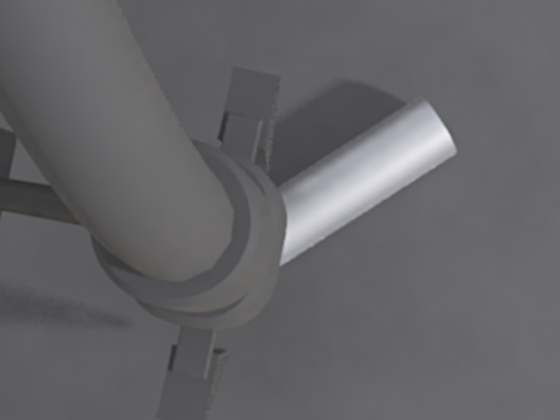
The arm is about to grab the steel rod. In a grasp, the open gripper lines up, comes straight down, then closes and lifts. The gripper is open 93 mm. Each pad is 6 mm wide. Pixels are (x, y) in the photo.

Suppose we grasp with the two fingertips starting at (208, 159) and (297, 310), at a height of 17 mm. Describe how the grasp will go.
It swings in the fingers, since they grip too far from its center of mass.
